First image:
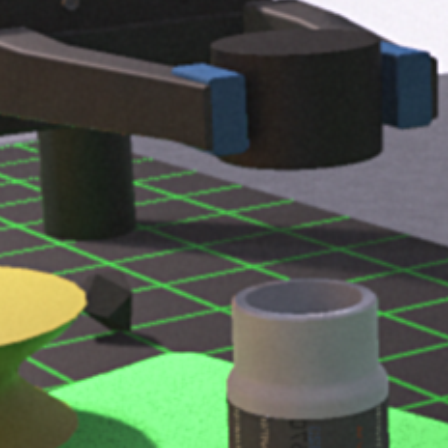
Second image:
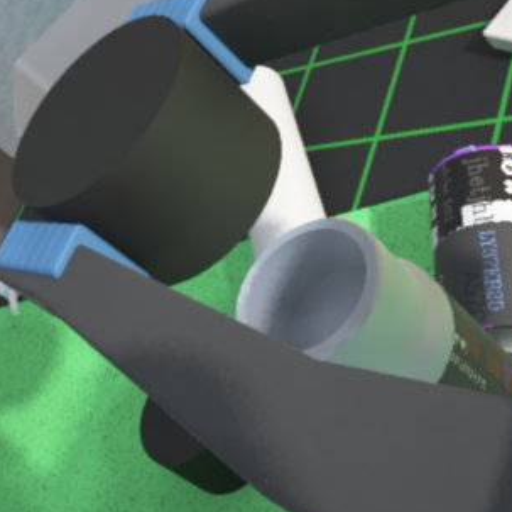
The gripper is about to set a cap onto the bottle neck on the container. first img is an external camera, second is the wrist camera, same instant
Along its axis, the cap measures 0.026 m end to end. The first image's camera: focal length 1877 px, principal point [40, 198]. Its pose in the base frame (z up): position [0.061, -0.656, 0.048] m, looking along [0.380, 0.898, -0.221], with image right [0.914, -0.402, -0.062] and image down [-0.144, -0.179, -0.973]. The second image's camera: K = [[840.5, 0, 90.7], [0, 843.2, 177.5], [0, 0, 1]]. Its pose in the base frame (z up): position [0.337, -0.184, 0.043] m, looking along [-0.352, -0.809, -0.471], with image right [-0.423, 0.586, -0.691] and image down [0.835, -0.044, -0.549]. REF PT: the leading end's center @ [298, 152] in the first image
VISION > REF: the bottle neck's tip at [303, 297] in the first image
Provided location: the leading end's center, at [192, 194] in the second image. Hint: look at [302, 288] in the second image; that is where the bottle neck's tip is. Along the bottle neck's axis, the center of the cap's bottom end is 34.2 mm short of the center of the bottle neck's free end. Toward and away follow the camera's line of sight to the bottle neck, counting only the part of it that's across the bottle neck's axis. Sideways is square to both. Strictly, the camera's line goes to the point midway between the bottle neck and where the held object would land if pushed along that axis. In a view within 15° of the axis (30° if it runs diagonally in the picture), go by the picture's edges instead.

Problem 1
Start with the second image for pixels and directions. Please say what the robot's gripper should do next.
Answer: It's lined up and straight, so slide it straight on.
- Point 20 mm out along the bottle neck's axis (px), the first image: [301, 213]
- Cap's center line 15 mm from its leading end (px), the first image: [296, 88]
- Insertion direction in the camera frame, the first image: [0.06, 0.97, 0.22]
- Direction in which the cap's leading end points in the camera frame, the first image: [0.06, 0.97, 0.22]
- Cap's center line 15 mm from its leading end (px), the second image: [135, 145]
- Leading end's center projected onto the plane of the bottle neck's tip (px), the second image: [303, 289]
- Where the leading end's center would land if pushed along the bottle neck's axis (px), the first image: [303, 297]

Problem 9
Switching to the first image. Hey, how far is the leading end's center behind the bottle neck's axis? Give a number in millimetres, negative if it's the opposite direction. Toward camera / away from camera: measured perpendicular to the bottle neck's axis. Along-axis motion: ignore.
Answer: 0.3
